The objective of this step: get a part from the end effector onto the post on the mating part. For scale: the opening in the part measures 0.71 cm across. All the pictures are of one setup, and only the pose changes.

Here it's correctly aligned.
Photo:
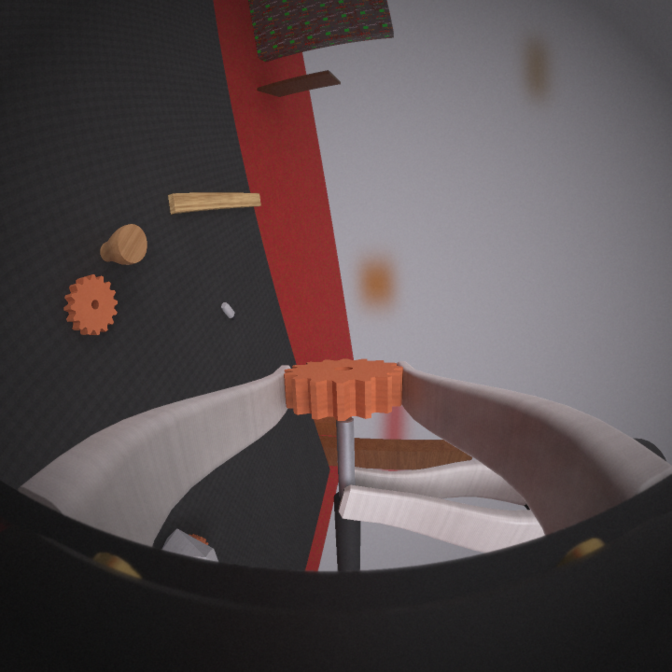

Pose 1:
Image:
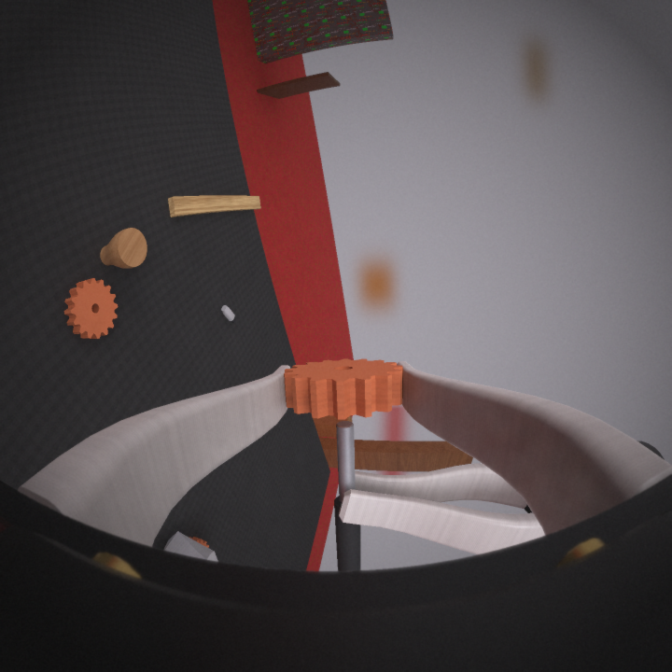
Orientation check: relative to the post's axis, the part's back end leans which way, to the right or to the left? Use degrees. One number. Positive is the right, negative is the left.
0

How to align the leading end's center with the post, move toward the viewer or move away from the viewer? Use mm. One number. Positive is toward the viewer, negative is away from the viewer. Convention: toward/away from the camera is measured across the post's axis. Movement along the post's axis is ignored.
0

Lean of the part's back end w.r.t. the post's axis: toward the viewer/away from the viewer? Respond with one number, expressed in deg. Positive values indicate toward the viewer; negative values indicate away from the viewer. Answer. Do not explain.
0
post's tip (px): (344,423)
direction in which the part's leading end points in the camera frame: [0.04, 1.00, 0.08]

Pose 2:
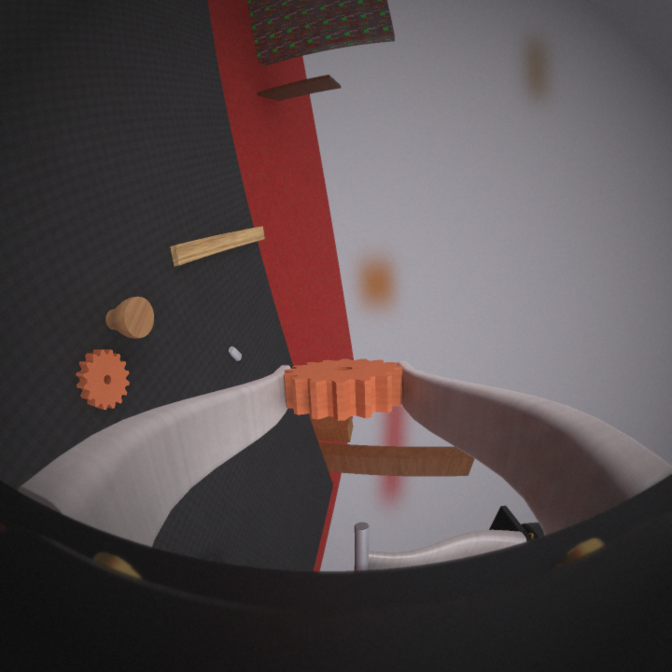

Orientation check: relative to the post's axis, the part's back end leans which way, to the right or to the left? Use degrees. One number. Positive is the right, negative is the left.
0

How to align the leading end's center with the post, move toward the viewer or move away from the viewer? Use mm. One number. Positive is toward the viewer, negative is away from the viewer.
0

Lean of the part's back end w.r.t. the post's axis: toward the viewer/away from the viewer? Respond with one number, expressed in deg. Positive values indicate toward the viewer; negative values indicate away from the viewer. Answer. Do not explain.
0
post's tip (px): (361,526)
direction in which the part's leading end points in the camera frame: [0.04, 1.00, 0.09]
